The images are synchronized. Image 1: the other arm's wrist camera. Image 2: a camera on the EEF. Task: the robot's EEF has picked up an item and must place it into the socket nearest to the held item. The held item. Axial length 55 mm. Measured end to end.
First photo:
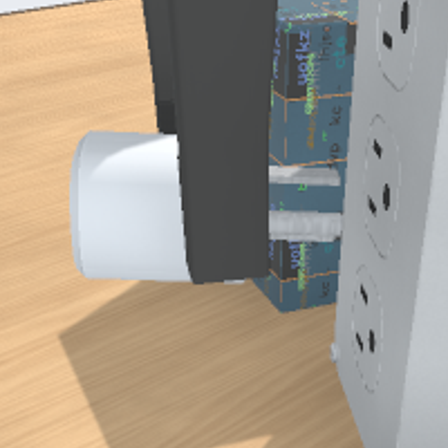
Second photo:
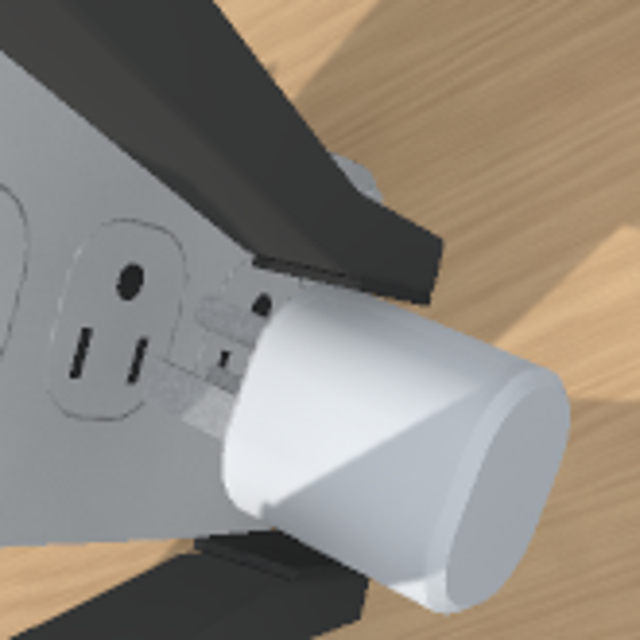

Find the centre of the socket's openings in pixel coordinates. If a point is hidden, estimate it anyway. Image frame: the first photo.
(380, 186)

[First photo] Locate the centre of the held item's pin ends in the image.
(338, 214)

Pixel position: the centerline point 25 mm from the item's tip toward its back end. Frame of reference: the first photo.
(222, 209)

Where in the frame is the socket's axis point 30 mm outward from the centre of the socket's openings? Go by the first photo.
(238, 190)

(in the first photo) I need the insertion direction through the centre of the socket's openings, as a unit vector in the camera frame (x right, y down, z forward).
[0.99, -0.06, 0.11]

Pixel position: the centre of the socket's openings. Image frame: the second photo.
(119, 322)

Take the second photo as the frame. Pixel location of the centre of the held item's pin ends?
(189, 347)

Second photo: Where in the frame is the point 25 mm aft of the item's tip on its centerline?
(324, 411)

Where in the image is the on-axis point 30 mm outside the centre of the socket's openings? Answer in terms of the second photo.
(291, 383)

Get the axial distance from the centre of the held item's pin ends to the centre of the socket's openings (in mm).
8

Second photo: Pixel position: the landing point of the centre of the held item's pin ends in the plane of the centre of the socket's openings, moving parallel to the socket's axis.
(144, 331)

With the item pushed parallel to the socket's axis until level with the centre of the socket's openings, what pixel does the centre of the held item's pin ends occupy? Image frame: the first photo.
(376, 213)

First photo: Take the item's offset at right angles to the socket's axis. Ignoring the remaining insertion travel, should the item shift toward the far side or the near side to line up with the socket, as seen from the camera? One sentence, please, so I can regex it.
It should shift toward the near side.

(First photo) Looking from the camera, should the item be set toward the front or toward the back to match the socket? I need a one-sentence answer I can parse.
It should be set toward the front.

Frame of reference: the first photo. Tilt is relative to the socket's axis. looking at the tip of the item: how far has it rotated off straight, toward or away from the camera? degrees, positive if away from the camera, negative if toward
-3°

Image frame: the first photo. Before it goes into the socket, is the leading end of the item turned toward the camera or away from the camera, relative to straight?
toward

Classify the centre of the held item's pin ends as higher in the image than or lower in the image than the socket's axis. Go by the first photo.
Lower

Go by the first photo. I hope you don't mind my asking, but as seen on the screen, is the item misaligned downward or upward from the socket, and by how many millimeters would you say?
Downward, 5 mm

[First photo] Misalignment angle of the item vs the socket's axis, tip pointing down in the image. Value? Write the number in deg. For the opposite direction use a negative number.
4

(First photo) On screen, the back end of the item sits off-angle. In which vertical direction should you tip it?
Down

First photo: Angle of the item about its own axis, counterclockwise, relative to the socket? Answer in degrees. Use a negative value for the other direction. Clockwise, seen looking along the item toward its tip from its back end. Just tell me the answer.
1

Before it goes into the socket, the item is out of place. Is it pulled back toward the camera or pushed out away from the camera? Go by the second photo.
Pushed out

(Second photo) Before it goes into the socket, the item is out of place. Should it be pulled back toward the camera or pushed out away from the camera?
Pulled back
